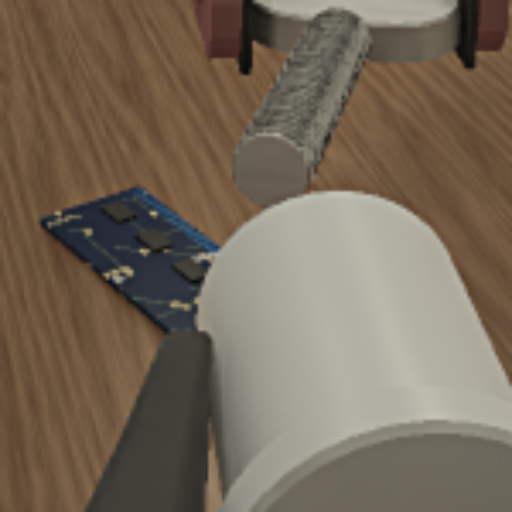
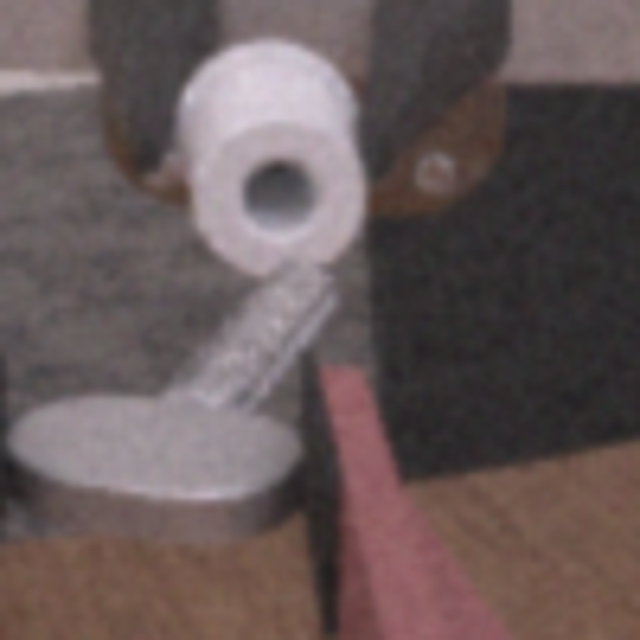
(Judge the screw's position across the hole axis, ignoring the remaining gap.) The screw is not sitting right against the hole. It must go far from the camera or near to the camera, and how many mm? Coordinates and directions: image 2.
Near to the camera, by 2 mm.
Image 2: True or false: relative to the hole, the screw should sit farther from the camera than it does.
False
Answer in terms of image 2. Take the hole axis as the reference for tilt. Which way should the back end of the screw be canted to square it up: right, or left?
It should be canted right.
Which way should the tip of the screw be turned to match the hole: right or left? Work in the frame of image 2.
Left
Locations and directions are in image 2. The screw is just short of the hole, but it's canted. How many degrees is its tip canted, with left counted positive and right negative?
-19.8°
